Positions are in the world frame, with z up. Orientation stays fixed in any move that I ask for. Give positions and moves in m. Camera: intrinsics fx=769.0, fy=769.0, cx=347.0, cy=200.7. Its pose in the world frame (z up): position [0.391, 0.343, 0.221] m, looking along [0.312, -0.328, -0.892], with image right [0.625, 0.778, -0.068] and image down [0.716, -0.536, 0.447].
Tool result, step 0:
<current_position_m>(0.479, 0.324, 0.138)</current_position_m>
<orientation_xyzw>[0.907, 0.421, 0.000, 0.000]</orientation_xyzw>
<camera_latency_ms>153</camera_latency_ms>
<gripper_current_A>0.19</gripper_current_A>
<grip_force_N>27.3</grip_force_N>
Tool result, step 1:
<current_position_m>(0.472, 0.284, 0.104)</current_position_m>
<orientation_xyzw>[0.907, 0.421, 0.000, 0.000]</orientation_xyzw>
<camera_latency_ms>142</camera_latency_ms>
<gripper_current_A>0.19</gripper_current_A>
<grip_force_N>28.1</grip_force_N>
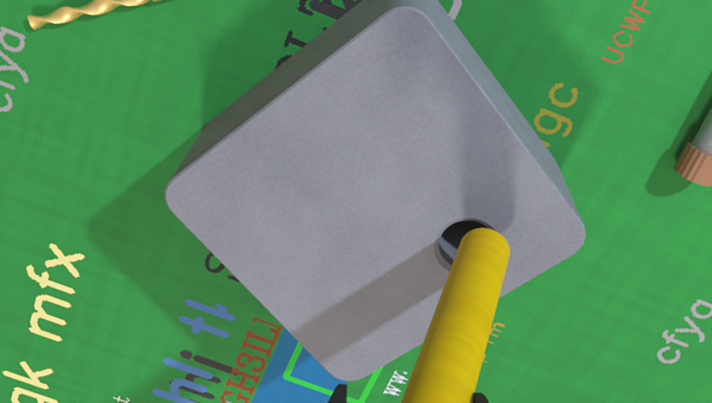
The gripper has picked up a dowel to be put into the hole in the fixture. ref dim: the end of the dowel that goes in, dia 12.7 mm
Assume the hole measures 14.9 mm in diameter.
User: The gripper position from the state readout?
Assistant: (0.472, 0.284, 0.104)
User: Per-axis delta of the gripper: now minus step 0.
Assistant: (-0.007, -0.040, -0.034)
